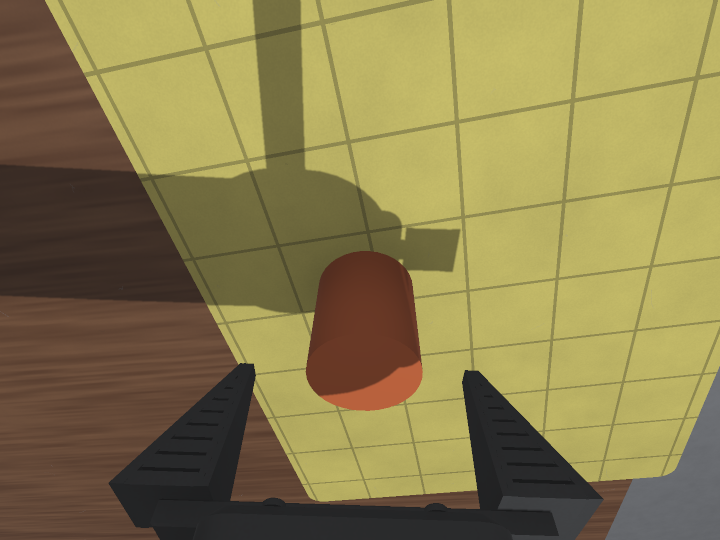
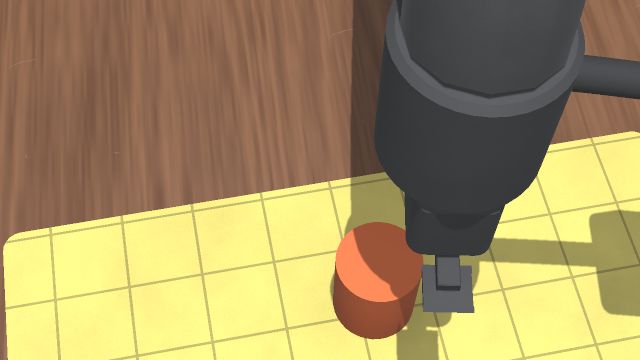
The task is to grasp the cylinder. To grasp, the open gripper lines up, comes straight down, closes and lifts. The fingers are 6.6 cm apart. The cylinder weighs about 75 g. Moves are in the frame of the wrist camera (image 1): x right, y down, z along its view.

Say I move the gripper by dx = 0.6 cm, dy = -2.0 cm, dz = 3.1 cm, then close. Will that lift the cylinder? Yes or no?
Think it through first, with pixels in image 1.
Open fingertips: (289, 298) and (459, 303)
Their height above the table: 3.5 cm
Way in: clear.
The fingers overlap it by 1.7 cm from their tips.
They meet a corner or a slope.
That's too steep for friction to hold.
Answer: No

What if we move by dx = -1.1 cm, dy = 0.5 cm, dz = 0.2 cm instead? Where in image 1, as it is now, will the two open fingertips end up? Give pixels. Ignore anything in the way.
(221, 384) and (426, 390)

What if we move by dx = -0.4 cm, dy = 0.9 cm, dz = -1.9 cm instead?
(224, 417) and (465, 425)

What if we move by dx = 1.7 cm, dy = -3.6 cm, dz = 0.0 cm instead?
(309, 257) and (518, 263)

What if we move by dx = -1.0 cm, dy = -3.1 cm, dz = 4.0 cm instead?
(253, 271) and (415, 276)
